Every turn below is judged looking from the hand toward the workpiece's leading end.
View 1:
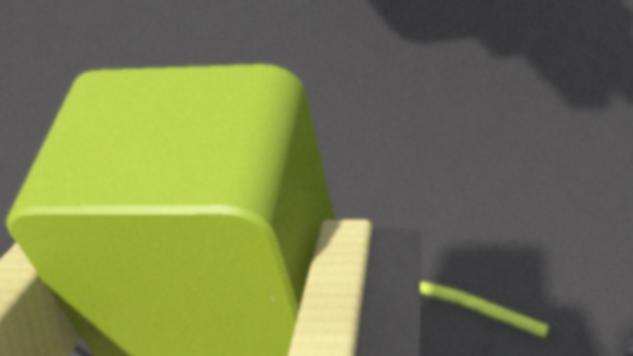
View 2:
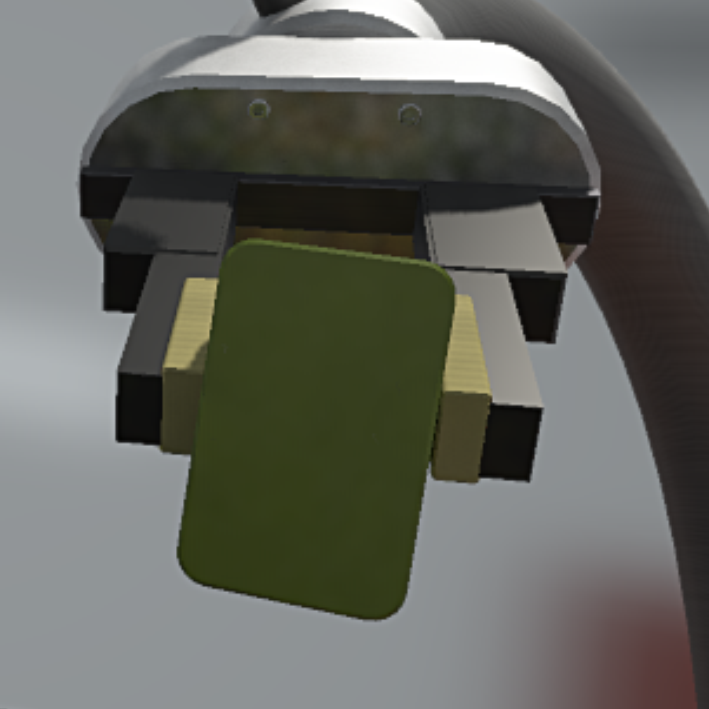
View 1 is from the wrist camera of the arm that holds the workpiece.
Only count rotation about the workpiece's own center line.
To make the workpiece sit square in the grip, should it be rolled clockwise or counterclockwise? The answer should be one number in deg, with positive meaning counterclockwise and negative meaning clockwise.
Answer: -4
